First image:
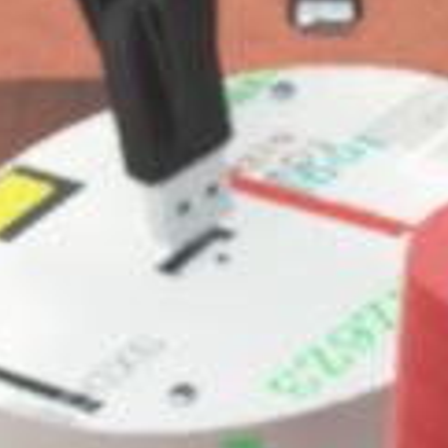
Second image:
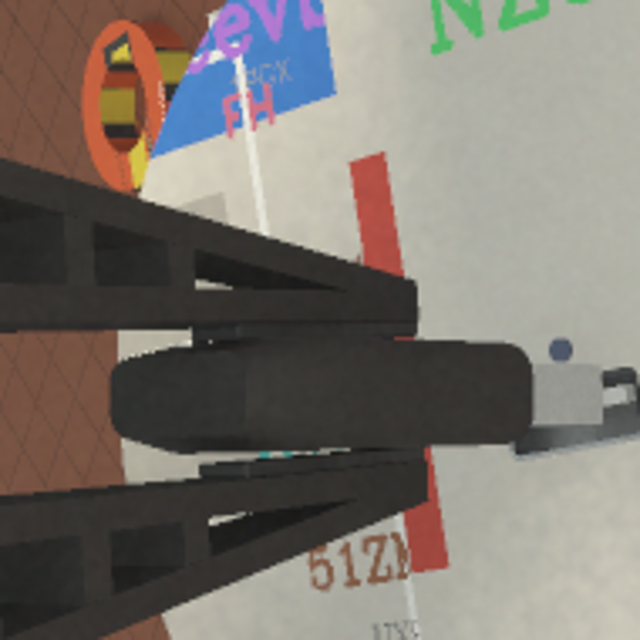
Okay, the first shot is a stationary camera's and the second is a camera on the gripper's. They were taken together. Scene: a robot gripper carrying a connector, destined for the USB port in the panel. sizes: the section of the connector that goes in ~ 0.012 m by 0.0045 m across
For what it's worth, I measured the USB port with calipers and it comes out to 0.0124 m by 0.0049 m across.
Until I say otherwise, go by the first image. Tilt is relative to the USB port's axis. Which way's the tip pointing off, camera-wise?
Away from the camera.
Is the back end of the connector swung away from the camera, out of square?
No
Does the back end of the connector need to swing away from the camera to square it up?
Yes
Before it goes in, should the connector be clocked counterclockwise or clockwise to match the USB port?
counterclockwise
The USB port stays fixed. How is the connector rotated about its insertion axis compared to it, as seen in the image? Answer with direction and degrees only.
clockwise 7.3 degrees
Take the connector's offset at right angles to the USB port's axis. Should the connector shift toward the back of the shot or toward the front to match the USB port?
Toward the back
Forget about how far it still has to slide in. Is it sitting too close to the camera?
Yes
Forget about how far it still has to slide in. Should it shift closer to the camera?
No
